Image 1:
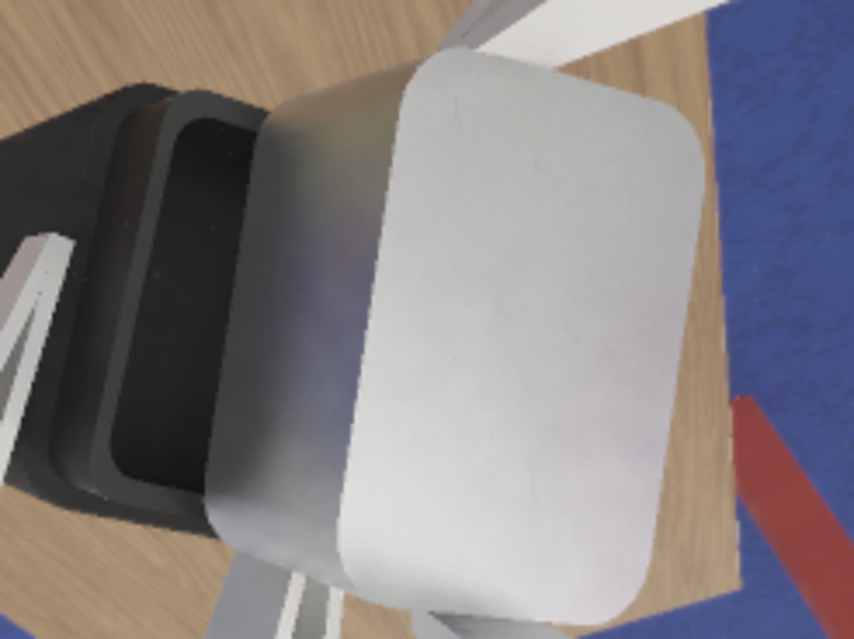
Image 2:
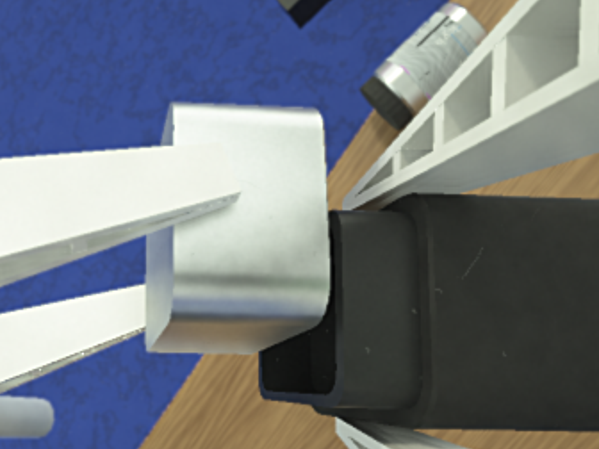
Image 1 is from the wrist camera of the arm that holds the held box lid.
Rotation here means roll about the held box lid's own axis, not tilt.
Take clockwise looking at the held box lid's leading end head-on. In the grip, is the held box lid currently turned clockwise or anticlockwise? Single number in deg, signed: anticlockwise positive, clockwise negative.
7
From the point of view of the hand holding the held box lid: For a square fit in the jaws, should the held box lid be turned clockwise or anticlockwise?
anticlockwise
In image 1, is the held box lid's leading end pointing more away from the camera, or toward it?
away
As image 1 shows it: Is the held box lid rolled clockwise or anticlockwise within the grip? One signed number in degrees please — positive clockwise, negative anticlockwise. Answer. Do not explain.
7
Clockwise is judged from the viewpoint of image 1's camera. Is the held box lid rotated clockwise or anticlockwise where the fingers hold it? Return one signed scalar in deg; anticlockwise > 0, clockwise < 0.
-7
